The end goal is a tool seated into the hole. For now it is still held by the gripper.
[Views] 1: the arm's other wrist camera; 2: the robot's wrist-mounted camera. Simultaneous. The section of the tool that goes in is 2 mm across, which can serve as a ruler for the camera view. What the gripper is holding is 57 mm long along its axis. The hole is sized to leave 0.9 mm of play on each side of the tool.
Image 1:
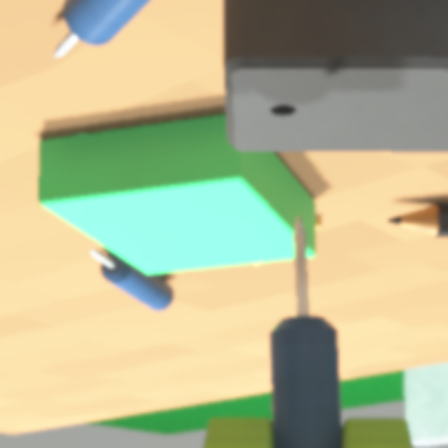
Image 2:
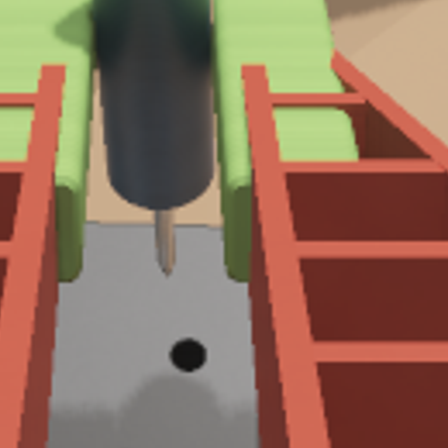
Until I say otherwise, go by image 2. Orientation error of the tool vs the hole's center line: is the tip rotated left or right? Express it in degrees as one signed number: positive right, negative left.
+1.3

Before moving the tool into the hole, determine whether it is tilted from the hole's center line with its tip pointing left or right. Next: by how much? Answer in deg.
Right, 1.3°

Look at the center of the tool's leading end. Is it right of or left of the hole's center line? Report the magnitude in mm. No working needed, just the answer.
Left, 2.1 mm

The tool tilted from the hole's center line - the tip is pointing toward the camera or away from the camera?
Toward
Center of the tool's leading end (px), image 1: (298, 215)
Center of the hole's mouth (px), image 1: (283, 110)
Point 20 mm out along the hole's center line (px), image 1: (285, 235)
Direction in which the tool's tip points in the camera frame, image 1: [-0.04, -1.00, 0.03]
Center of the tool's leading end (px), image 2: (167, 276)
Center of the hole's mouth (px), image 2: (188, 355)
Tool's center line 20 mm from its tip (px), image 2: (160, 154)
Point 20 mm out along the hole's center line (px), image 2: (187, 262)
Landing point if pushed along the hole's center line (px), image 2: (169, 353)
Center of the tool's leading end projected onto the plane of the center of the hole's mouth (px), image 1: (296, 111)

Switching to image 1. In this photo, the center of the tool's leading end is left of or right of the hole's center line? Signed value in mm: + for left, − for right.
-2.1

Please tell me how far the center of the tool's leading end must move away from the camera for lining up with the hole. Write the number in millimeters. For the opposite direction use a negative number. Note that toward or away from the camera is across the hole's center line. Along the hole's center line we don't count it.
-0.2

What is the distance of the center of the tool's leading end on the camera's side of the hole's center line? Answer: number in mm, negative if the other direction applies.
-0.2
